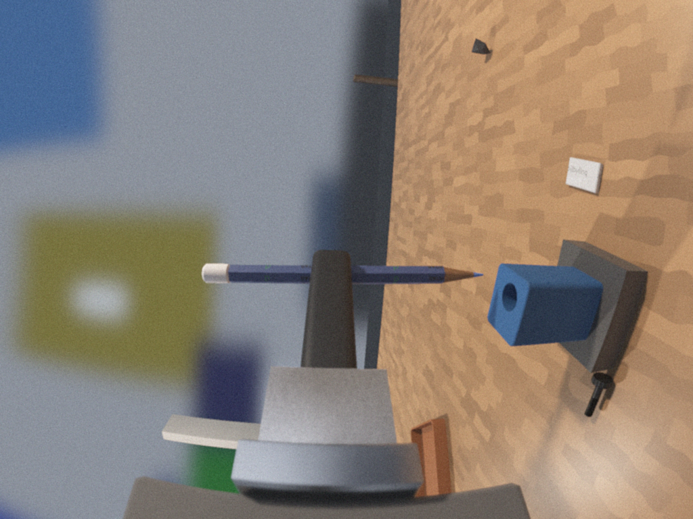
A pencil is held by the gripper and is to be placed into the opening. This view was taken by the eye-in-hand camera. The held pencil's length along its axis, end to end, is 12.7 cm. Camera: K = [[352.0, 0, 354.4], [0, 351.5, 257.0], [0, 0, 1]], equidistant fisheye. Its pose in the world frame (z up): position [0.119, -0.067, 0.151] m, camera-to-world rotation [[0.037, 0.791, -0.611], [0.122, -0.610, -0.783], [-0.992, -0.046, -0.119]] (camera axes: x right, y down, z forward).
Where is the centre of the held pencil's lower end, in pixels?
(482, 274)
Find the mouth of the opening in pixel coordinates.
(509, 297)
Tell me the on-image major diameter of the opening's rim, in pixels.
29 px
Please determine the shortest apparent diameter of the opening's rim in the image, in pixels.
15 px
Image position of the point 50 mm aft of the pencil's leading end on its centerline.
(375, 275)
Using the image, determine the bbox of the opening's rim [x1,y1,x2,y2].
[502, 282, 517, 311]
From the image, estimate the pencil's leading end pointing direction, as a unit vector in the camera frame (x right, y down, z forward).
[1.00, 0.01, 0.05]
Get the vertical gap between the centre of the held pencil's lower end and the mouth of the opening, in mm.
9.1 mm
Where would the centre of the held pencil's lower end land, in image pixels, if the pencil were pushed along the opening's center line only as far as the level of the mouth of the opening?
(499, 275)
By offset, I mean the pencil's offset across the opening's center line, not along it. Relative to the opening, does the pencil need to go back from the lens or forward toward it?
Forward toward the lens, 9.5 mm.
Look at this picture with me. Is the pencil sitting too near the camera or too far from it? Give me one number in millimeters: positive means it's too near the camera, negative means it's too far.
-9.5 mm
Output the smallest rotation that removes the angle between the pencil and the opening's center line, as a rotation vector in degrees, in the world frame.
[-4, 1, 0]
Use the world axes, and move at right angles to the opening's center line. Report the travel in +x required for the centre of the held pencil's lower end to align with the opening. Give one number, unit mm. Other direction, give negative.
13.6
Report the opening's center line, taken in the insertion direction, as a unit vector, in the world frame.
[0.00, 0.00, -1.00]
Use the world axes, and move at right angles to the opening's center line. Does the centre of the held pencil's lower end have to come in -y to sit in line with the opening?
no
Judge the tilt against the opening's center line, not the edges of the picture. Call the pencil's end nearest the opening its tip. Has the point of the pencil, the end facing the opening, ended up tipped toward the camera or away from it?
Toward the camera
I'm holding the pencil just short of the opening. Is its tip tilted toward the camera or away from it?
Toward the camera.
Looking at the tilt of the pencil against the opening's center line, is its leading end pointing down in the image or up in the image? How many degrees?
up, 2.0 deg
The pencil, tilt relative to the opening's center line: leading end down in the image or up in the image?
up
